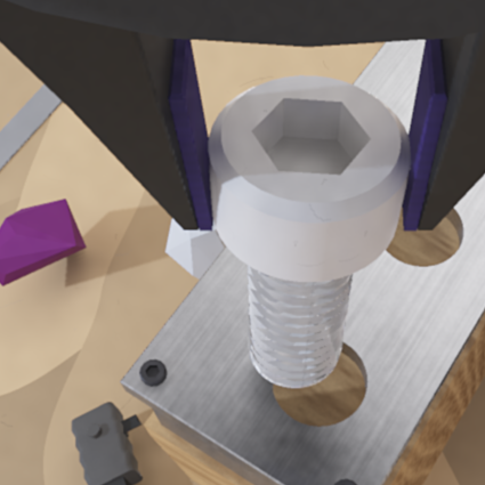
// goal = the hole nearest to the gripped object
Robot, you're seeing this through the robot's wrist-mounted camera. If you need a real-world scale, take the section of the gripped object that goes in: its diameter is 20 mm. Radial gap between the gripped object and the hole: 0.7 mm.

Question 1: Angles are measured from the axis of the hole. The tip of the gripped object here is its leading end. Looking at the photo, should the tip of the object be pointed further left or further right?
It should be pointed further right.

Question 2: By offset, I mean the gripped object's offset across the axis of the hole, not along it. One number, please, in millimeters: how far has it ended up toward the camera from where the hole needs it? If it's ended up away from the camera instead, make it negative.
-3.4 mm

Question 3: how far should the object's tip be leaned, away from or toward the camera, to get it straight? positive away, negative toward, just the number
+9°

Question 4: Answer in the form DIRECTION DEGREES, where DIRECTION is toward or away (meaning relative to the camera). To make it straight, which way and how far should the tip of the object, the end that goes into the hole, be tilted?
away 9

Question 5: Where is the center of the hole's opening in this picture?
(319, 380)

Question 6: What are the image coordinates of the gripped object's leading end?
(294, 349)

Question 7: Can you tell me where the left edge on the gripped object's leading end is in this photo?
(252, 348)

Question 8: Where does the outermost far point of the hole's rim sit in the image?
(319, 336)

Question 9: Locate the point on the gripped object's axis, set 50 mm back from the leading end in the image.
(306, 191)

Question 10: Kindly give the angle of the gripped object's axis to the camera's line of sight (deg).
31 degrees

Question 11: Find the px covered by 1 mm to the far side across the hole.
4.2

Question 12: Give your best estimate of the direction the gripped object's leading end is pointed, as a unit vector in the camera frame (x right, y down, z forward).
[-0.05, 0.57, 0.82]

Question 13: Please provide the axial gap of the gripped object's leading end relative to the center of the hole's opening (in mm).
9.6 mm

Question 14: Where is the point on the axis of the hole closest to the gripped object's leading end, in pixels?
(320, 364)

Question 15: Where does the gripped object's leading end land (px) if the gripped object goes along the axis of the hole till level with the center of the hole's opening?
(295, 365)
